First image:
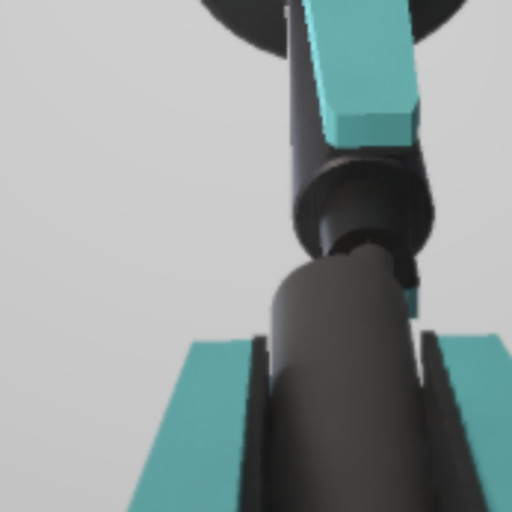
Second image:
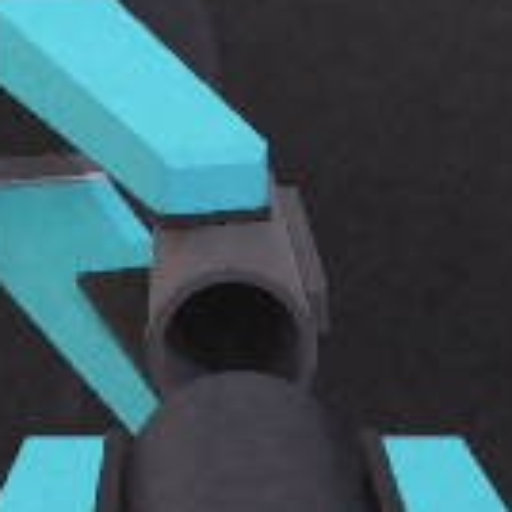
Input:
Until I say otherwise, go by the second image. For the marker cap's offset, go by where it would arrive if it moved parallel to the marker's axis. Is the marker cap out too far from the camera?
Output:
No
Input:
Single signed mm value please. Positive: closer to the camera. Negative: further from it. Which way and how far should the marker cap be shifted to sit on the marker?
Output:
-4.4
